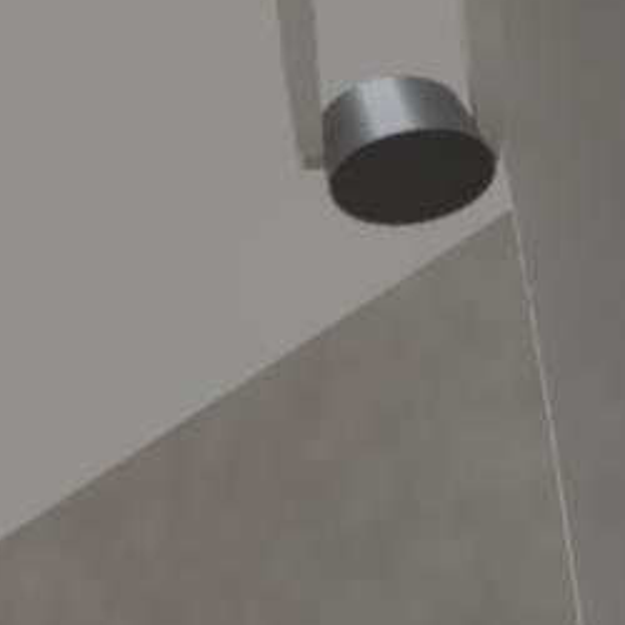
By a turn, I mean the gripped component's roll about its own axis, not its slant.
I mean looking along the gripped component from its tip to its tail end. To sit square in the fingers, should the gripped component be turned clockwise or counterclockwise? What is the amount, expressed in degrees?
7.6° clockwise
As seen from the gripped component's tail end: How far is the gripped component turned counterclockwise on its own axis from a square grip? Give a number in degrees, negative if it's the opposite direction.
-7.6
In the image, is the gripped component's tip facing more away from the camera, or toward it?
toward
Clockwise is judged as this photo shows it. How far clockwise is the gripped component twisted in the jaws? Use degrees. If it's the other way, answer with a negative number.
-7.6
